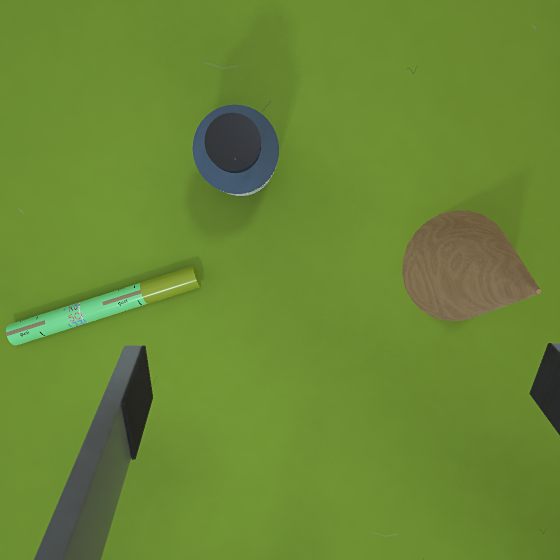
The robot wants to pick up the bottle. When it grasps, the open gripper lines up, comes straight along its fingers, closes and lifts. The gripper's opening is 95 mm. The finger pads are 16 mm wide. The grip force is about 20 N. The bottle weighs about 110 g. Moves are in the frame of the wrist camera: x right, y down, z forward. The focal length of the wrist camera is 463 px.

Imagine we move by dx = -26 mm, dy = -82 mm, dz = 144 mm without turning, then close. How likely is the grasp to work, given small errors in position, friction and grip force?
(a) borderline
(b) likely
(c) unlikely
a

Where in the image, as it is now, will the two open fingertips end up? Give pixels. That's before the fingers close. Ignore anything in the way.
(175, 170) and (346, 171)

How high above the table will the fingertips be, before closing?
78 mm
